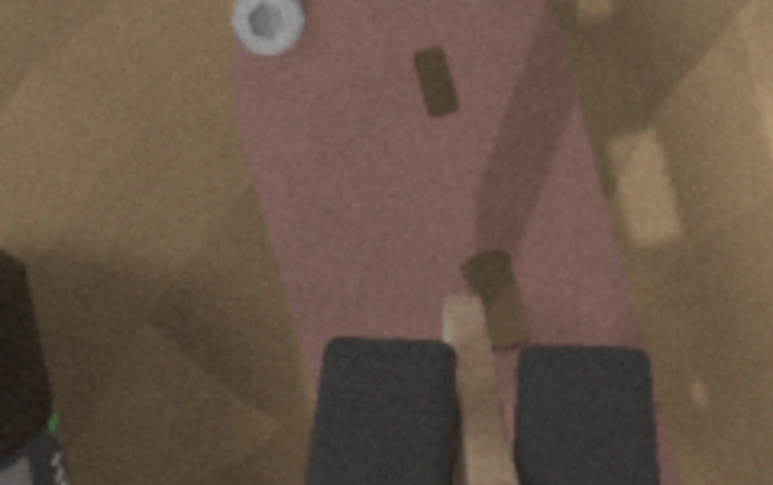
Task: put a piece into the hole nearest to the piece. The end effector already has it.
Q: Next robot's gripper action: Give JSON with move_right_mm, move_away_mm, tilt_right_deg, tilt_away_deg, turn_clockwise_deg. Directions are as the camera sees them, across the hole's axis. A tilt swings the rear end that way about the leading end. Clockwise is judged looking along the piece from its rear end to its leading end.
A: {"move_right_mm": 3.0, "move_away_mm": -2.1, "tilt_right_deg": -4, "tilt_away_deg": 0, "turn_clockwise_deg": -17}
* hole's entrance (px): (497, 301)
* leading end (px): (461, 340)
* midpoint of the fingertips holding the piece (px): (484, 430)
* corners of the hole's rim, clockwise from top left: (461, 260), (506, 248), (532, 342), (487, 354)
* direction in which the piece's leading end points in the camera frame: [-0.06, -0.14, 0.99]
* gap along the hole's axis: 6.0 mm
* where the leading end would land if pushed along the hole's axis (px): (463, 322)
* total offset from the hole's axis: 3.7 mm
